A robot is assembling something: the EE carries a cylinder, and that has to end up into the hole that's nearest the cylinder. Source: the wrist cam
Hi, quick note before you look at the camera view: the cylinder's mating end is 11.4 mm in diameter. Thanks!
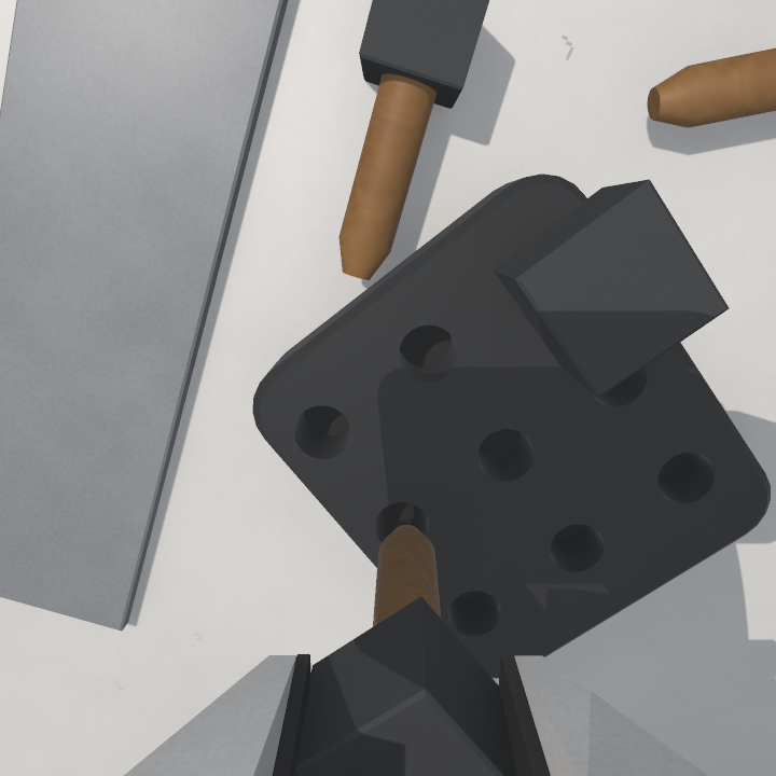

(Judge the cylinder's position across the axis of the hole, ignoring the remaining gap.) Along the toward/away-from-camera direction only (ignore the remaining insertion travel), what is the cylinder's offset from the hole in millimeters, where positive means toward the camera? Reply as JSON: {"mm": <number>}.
{"mm": 1.0}

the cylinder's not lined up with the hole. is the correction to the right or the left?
to the left
